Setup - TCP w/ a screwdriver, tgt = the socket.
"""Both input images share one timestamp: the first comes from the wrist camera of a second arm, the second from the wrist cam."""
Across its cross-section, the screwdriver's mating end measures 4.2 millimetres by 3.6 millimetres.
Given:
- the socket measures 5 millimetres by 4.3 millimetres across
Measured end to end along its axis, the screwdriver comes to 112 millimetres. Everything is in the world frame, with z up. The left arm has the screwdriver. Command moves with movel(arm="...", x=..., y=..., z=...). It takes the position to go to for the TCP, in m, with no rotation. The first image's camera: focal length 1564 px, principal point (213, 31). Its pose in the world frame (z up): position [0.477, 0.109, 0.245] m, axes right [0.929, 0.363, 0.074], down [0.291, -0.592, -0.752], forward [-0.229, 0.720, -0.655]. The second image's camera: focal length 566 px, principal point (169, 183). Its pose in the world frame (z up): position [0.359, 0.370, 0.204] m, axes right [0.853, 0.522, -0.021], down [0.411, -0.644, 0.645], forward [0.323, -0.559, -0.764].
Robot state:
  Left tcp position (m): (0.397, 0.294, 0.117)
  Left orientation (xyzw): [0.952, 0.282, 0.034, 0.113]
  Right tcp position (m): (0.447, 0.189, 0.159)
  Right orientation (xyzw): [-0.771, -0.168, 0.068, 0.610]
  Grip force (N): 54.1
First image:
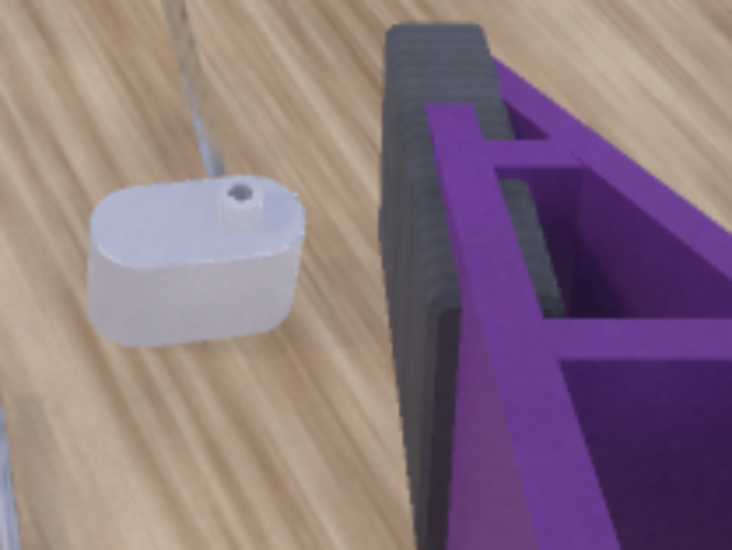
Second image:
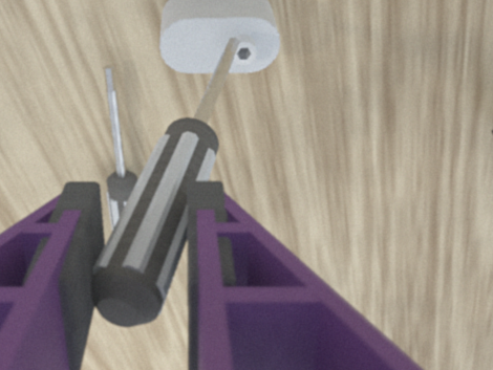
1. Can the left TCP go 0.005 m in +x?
movel(arm="left", x=0.402, y=0.294, z=0.117)

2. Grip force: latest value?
54.1 N

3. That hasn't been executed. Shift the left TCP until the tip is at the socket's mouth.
movel(arm="left", x=0.403, y=0.292, z=0.116)
